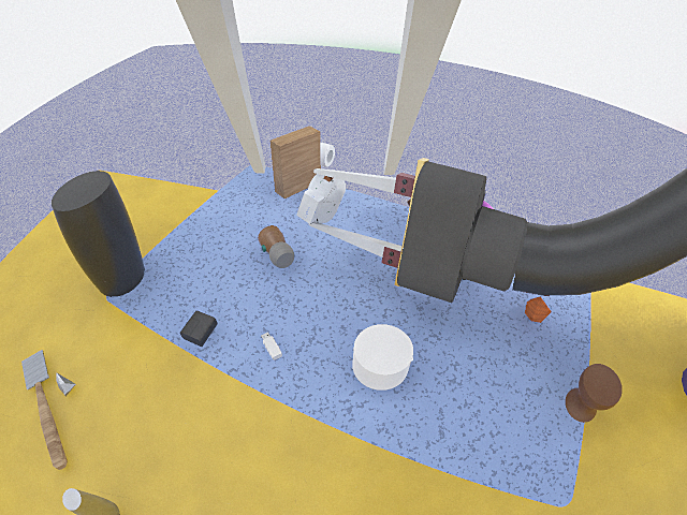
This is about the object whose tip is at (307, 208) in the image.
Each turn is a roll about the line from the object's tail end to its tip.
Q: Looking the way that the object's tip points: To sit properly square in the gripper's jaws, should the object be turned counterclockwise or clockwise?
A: Clockwise

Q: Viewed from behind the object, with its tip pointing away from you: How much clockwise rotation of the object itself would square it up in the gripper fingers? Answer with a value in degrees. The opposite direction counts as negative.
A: 19

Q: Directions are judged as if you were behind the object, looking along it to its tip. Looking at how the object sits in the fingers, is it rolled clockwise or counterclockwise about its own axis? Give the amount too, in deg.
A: Counterclockwise, 19°
